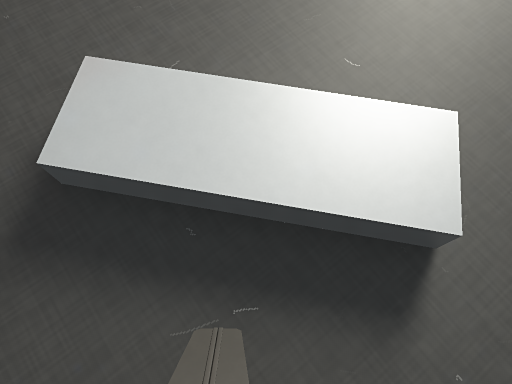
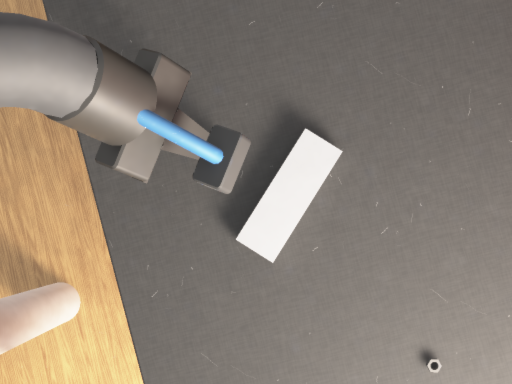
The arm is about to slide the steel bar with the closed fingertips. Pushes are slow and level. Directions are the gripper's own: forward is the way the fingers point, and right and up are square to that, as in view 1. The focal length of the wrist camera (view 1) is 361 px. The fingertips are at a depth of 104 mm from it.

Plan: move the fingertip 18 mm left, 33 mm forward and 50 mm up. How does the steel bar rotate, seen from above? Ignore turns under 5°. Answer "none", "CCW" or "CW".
CW

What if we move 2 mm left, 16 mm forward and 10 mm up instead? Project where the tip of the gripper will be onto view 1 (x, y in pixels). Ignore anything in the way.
(215, 277)
